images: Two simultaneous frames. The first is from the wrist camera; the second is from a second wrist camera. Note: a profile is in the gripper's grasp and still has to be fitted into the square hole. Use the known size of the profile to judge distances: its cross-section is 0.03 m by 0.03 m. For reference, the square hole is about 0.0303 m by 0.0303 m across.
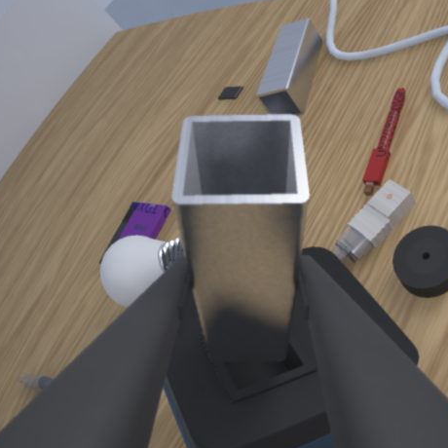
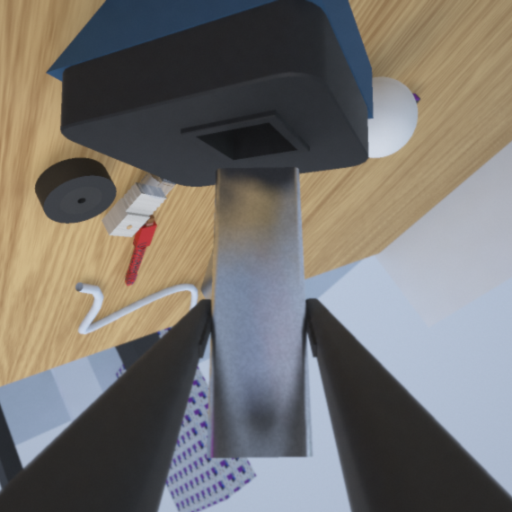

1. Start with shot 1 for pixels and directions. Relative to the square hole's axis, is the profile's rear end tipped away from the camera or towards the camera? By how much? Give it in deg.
towards, 15 degrees
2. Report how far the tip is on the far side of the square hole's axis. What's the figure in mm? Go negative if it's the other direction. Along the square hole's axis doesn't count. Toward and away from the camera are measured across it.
-1.8
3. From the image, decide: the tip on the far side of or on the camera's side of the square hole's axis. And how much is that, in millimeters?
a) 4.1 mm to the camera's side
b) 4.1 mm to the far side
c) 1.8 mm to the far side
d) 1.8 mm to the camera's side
d
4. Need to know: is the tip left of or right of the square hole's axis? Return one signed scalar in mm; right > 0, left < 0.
-3.6
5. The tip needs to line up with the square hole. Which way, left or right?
right
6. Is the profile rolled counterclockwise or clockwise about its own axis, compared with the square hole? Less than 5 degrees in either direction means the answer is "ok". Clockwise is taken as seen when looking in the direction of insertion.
clockwise
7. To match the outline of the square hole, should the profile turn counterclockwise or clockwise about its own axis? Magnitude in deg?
counterclockwise, 24 degrees
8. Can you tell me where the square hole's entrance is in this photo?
[256, 351]
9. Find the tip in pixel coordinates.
[247, 326]
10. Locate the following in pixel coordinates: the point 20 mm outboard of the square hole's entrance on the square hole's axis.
[256, 321]
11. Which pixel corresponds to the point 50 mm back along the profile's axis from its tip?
[244, 257]
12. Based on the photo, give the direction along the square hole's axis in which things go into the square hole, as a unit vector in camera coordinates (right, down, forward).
[0.01, 0.81, 0.58]
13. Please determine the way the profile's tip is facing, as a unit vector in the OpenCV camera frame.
[0.02, 0.64, 0.77]
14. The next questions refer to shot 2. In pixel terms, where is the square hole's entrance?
[248, 143]
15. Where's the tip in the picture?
[258, 188]
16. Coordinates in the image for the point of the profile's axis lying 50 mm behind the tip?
[259, 316]
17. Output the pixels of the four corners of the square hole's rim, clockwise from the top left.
[195, 136], [268, 122], [297, 150], [233, 160]
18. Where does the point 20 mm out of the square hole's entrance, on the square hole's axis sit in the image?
[249, 193]
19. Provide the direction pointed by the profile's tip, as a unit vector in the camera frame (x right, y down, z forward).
[-0.01, -0.94, 0.35]
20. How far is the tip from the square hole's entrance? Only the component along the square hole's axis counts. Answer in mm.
18.8 mm
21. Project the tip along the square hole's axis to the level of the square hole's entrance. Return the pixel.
[257, 141]
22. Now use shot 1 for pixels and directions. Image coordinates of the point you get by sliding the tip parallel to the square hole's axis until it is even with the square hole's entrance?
[247, 354]
